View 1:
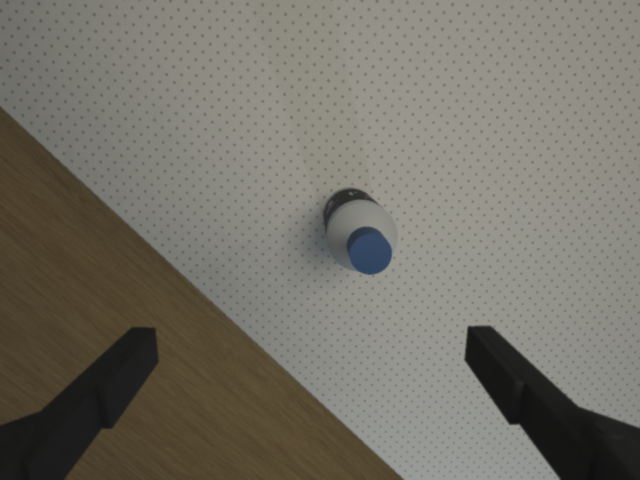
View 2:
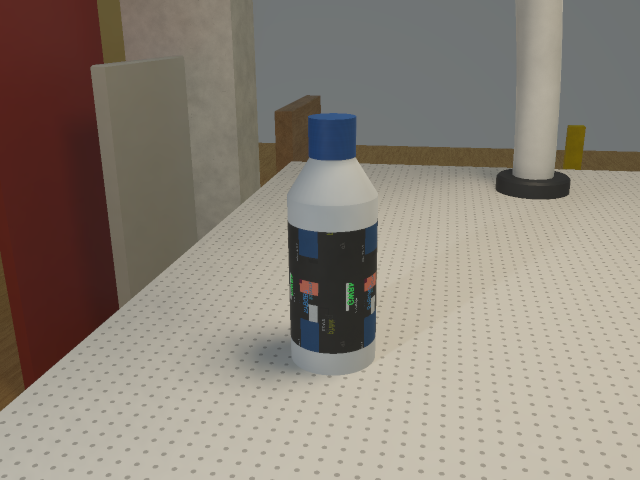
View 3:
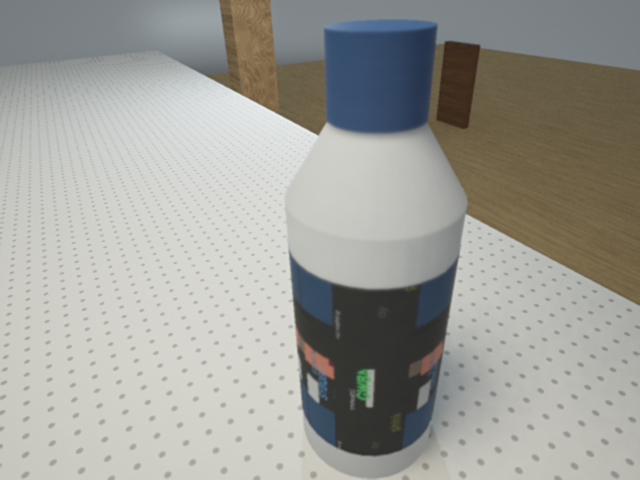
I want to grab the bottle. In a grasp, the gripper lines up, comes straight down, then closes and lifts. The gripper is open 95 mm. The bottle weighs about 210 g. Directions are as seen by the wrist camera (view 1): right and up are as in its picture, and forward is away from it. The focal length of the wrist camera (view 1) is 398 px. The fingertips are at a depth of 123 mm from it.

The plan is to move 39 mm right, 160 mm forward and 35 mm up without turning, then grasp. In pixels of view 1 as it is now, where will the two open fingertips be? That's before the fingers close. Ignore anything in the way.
(305, 236) and (438, 236)

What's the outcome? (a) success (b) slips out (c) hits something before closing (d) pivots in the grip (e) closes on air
a

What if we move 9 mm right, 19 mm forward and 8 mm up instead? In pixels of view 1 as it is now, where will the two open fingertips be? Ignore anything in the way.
(205, 307) and (471, 306)

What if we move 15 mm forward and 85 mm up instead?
(175, 87) and (449, 89)
